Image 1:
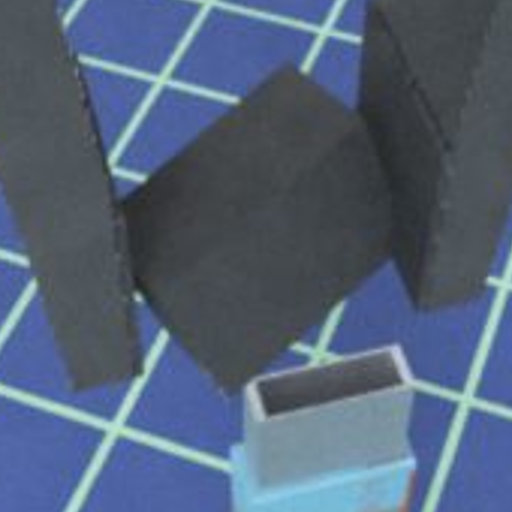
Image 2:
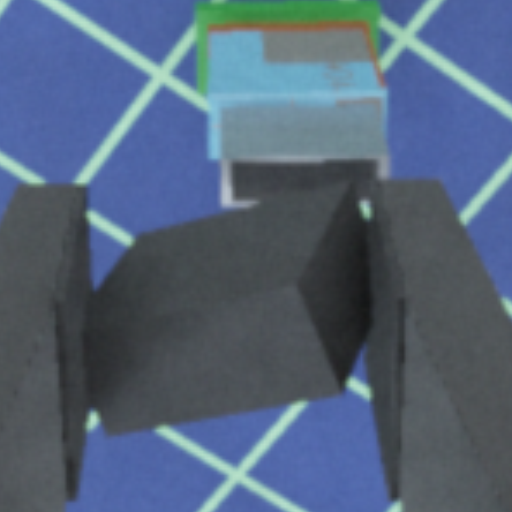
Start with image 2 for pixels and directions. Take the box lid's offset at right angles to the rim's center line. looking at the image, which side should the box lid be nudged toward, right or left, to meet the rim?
right
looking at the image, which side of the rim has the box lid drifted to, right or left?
left
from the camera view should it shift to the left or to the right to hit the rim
to the right
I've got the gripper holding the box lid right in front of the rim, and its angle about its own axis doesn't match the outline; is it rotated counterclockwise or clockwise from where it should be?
It's rotated 22° counterclockwise from where it should be.
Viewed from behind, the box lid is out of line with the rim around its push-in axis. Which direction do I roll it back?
Clockwise
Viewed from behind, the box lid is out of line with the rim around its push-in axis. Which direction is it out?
Counterclockwise
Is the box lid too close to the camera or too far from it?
Too close
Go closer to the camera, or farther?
Farther.
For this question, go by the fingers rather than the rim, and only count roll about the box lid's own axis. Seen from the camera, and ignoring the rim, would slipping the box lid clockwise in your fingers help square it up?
Yes
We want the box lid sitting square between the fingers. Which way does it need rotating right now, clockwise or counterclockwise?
It needs rotating clockwise, by 22°.
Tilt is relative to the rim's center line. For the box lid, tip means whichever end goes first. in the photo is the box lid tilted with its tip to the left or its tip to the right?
right
